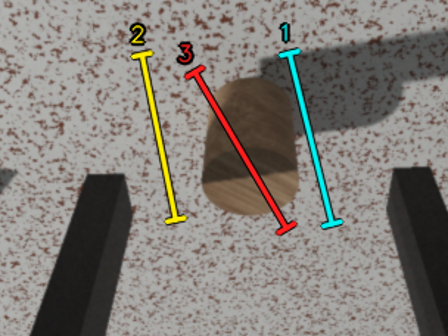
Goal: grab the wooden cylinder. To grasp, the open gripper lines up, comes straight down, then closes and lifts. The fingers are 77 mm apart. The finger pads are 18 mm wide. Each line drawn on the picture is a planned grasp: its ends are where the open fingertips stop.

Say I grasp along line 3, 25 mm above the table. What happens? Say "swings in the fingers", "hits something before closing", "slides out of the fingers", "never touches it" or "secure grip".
secure grip
